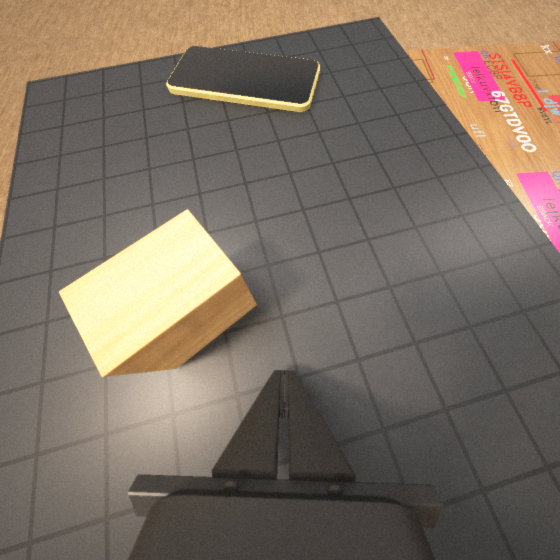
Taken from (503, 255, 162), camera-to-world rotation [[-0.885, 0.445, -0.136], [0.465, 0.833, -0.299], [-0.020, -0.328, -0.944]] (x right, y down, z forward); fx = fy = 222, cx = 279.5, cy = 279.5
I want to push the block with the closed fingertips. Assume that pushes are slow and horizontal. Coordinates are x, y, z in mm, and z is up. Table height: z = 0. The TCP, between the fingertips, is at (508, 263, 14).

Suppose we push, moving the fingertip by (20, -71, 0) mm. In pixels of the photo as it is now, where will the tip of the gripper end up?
(211, 290)

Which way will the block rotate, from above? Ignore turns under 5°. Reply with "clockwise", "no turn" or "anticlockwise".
anticlockwise

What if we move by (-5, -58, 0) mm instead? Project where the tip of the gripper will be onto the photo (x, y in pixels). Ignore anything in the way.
(251, 290)

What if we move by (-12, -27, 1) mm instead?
(281, 325)

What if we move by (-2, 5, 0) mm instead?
(290, 379)
